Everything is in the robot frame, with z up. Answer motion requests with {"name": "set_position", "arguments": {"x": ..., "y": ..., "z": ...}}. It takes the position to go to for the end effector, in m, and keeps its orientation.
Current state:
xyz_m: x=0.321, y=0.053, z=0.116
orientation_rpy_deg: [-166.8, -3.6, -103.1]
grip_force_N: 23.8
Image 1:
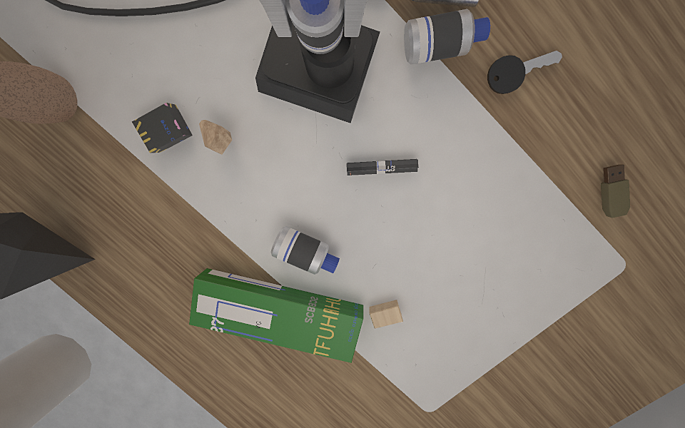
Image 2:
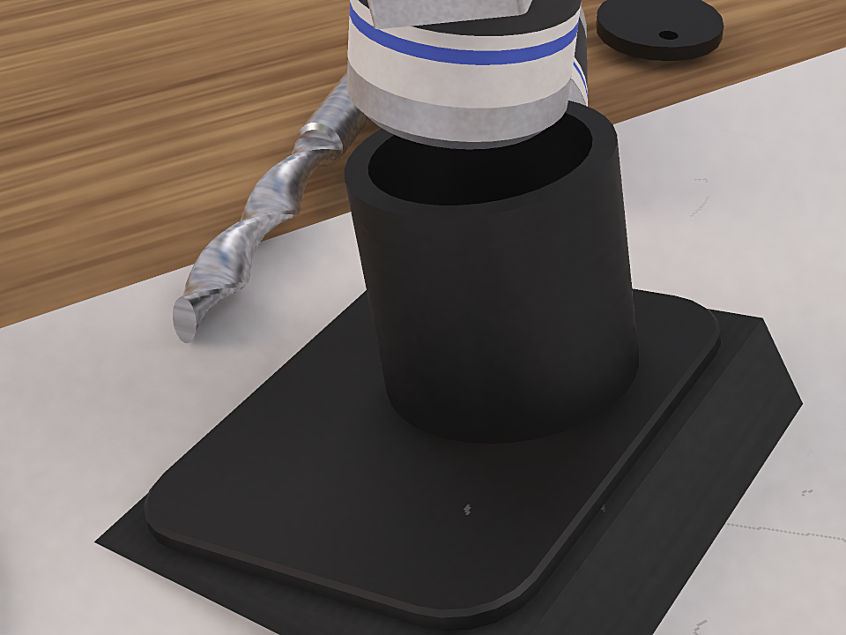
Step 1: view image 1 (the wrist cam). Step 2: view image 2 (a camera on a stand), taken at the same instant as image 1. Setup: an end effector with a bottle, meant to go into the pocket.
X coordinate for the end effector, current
0.321 m
